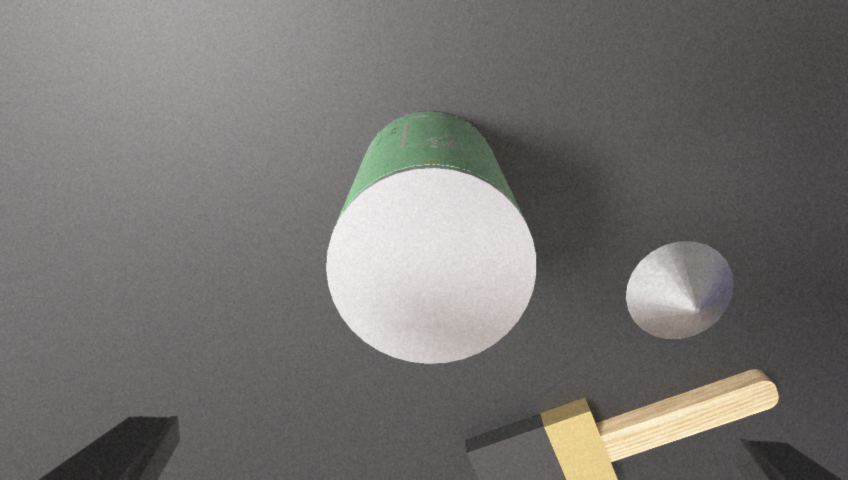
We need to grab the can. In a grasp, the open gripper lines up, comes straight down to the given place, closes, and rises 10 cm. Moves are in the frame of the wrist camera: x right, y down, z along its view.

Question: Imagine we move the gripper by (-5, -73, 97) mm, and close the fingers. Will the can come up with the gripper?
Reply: No.

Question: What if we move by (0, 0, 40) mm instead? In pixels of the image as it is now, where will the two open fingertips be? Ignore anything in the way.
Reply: (238, 382) and (660, 399)

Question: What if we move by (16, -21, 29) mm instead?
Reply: (295, 304) and (746, 323)

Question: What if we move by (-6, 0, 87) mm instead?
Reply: (260, 350) and (588, 364)

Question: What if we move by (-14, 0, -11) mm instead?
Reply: (73, 446) and (683, 470)
